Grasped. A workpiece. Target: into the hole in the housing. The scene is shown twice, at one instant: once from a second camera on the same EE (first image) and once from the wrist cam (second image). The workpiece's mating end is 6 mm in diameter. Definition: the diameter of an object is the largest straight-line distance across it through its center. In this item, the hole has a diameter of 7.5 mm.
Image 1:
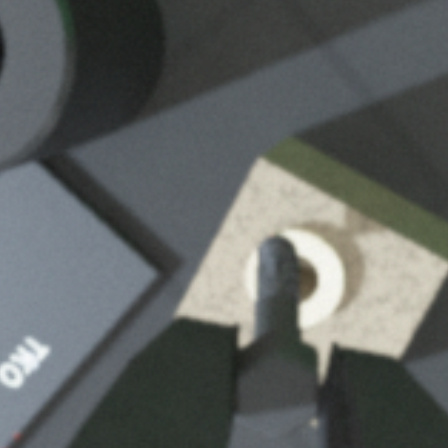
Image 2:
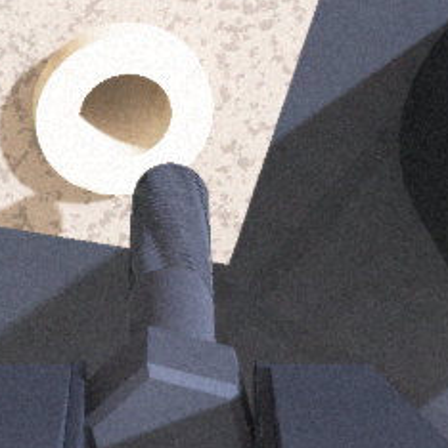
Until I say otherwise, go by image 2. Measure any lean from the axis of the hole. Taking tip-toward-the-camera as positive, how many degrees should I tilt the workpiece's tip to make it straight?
11 degrees

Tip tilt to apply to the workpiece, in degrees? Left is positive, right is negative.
+7°

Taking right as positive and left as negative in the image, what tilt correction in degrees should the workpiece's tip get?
-7°

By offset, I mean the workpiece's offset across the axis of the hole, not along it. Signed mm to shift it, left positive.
1 mm

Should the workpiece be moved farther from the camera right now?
No
